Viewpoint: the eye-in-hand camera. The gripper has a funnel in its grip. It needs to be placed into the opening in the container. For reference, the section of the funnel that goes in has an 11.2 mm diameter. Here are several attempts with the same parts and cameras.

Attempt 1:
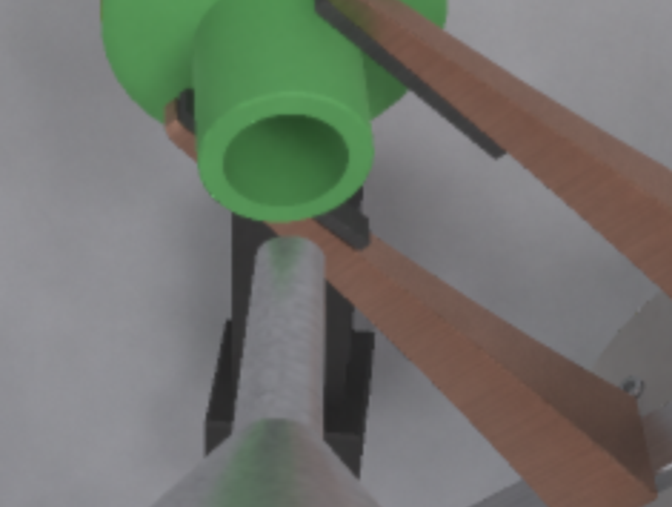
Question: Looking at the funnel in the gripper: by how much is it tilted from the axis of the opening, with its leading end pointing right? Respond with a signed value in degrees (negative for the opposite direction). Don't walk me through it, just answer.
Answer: 7
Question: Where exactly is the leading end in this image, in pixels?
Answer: [290, 259]
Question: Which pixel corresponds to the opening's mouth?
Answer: [285, 161]

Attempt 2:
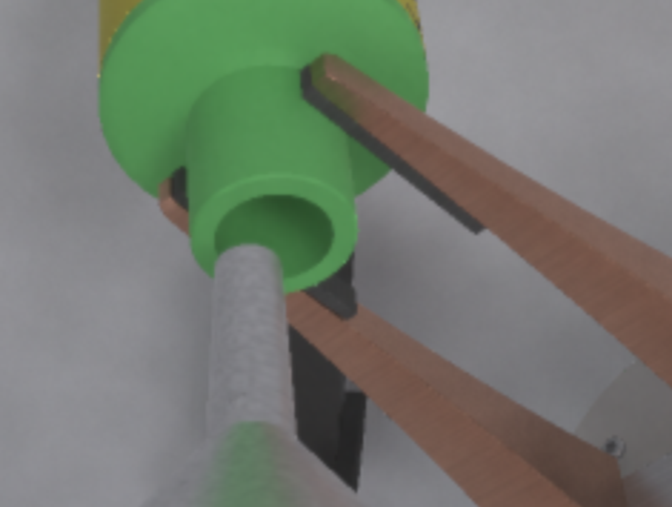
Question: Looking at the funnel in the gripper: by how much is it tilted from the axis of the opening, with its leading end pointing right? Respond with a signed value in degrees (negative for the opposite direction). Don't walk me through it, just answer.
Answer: 2
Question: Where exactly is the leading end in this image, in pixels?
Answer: [248, 268]
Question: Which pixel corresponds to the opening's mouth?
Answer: [273, 238]

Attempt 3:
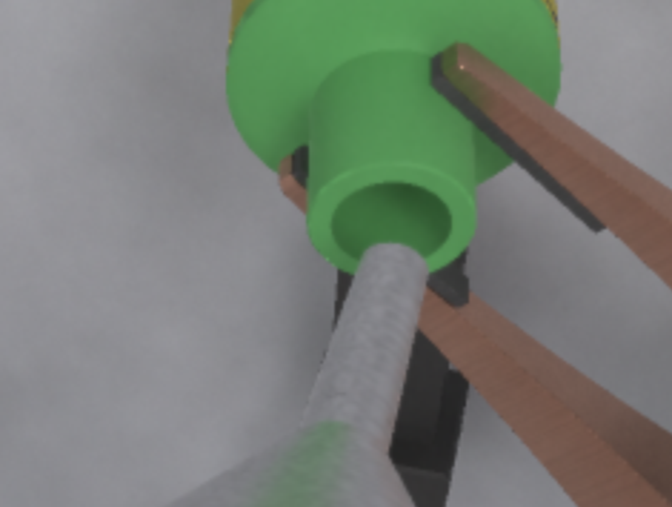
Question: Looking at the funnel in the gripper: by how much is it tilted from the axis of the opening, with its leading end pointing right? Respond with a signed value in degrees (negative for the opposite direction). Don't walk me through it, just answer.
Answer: 12
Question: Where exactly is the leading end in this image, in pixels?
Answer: [394, 267]
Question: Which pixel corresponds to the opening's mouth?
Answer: [391, 225]

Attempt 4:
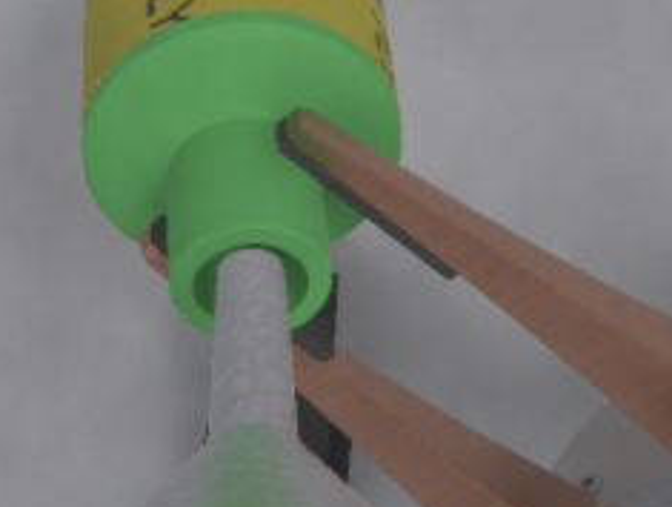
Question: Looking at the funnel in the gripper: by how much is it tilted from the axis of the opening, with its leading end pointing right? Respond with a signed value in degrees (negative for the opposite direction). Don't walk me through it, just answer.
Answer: 2
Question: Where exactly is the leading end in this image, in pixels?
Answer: [250, 273]
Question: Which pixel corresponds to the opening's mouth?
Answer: [250, 286]

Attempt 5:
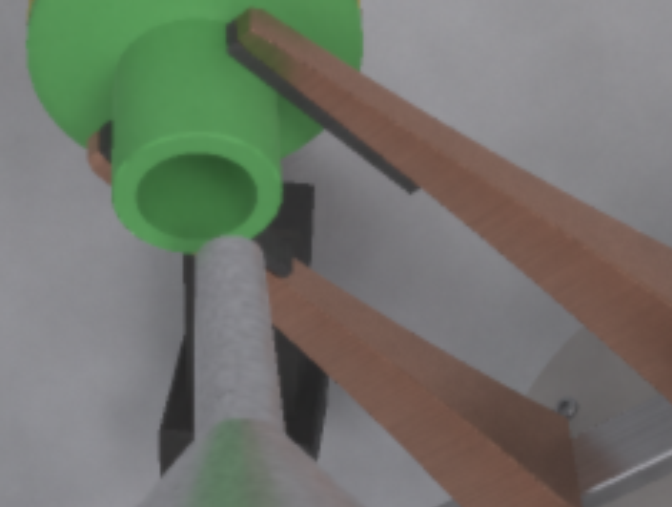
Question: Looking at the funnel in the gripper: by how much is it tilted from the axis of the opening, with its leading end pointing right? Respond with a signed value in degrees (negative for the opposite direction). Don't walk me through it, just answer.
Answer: -1
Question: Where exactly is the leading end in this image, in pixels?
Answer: [229, 259]
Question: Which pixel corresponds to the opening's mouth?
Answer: [196, 197]
